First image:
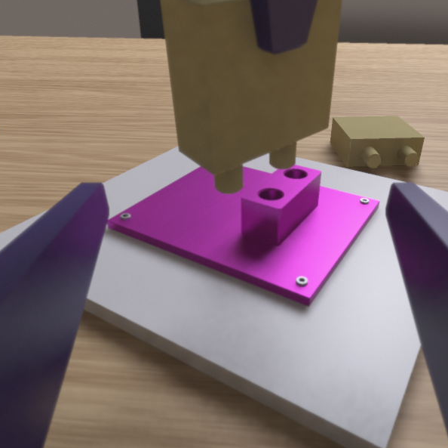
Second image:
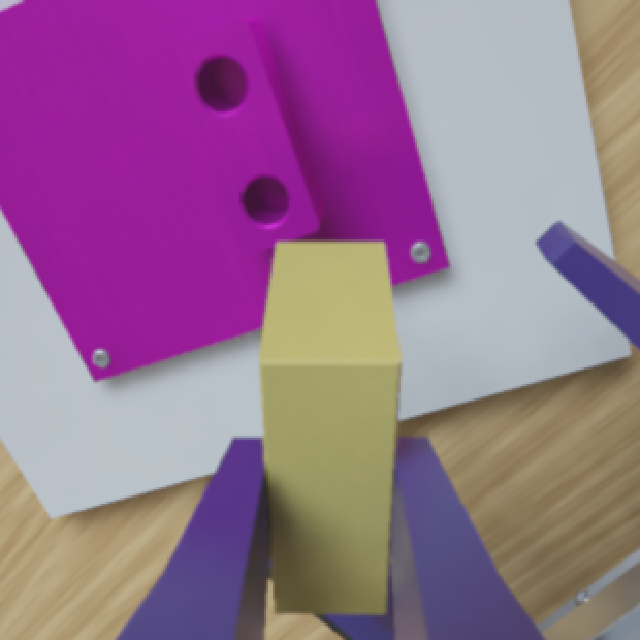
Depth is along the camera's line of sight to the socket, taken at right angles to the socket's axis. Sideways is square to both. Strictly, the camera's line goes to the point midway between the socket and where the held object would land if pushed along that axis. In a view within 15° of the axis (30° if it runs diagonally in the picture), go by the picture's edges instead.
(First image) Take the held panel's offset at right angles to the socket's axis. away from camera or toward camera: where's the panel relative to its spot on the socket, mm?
toward camera, 33.7 mm
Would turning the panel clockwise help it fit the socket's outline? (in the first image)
No.
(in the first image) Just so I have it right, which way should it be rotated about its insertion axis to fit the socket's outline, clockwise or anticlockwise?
Anticlockwise
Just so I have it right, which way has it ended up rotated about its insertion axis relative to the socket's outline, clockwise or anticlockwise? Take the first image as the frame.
Clockwise
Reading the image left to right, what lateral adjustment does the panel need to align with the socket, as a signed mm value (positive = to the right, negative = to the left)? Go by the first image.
+9.7 mm
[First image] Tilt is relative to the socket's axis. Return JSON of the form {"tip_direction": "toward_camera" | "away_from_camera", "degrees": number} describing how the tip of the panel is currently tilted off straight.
{"tip_direction": "away_from_camera", "degrees": 6.7}
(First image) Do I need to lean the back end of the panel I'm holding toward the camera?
No.
